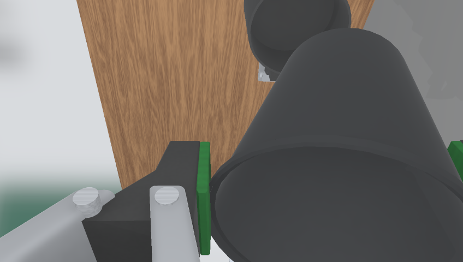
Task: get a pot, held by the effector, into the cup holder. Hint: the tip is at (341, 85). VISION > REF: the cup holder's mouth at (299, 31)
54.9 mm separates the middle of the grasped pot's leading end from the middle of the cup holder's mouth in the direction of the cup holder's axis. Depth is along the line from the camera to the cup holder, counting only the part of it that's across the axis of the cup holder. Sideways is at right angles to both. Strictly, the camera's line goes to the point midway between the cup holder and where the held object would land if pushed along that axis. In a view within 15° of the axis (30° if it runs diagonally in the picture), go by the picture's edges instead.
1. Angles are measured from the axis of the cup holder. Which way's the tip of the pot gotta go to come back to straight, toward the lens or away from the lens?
Toward

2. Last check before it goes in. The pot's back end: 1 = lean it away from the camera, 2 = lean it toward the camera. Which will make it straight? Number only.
1

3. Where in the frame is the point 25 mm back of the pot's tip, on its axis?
(338, 124)

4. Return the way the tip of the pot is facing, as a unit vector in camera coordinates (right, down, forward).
[0.29, -0.62, 0.73]

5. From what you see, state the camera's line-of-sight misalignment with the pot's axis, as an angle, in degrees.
31

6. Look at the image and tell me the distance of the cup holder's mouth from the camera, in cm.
18.0 cm

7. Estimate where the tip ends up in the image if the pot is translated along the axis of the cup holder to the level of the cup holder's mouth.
(311, 26)

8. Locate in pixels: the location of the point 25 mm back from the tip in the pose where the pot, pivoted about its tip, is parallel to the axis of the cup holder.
(362, 127)
